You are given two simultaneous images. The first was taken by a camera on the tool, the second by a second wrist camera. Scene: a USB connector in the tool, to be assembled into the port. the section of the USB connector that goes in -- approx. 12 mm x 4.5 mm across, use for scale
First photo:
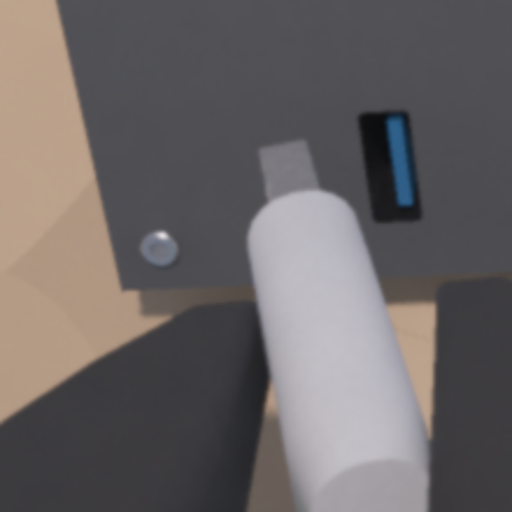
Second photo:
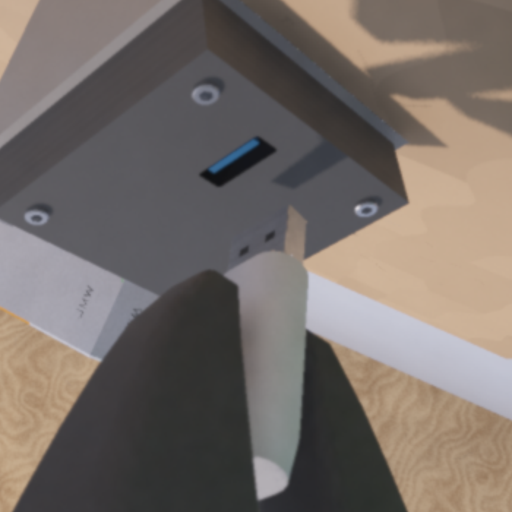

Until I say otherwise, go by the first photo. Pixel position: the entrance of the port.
(390, 167)
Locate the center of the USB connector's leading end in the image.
(291, 198)
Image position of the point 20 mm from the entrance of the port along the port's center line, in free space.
(363, 278)
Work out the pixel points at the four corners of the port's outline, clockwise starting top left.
(356, 112), (408, 109), (423, 221), (372, 223)
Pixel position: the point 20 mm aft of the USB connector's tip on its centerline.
(320, 311)
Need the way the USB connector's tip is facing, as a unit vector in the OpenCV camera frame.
[-0.24, -0.33, 0.91]
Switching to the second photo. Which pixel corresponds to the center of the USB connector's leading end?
(269, 228)
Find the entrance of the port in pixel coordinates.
(237, 162)
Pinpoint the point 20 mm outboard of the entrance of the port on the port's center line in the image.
(250, 266)
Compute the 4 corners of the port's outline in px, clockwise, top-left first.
(197, 174), (257, 134), (279, 150), (219, 188)
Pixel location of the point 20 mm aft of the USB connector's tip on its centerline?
(258, 318)
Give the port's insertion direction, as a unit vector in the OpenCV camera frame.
[-0.07, -0.82, 0.57]
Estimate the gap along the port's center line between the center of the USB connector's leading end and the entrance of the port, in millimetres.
8.1 mm
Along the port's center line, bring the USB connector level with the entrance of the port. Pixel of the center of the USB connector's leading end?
(263, 189)
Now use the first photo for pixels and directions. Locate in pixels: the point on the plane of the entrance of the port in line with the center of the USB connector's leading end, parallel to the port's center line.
(306, 157)
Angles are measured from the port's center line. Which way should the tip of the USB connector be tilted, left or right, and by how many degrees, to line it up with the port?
Right, 16.2 degrees
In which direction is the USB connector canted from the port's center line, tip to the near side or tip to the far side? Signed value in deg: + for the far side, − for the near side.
6.8
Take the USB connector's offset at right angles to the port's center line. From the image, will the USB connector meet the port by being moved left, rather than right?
No
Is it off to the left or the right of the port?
left
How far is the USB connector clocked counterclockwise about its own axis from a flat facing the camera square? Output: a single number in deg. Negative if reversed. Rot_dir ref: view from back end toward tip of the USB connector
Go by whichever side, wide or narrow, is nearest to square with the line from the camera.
-4.2
